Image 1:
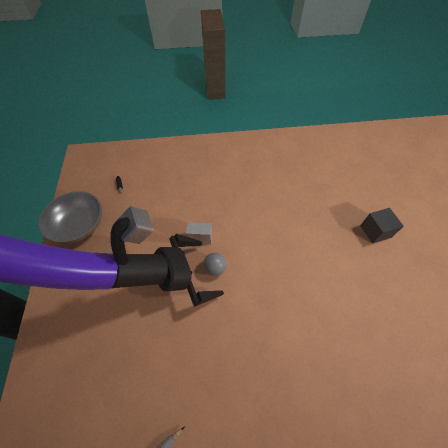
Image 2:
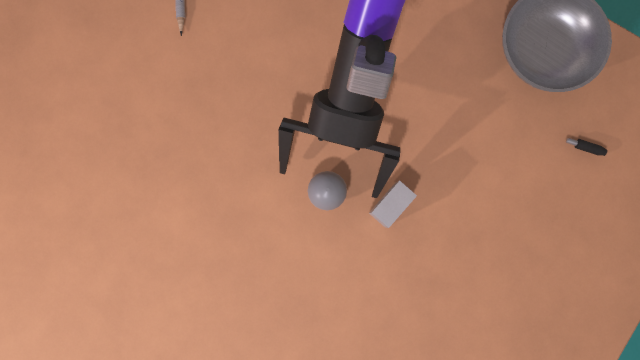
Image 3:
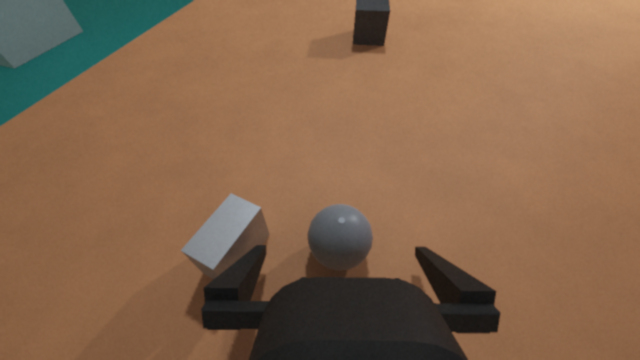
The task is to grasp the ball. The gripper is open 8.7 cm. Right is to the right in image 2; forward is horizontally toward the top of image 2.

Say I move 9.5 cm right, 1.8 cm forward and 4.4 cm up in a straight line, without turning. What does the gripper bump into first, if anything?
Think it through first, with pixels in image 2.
Path of the gripper's tip: [328, 184] to [433, 162]
Height above the table: 1.5 cm to 5.9 cm
After 0.9 cm, a finger hits the solid steel block at [385, 196].
Answer: The solid steel block
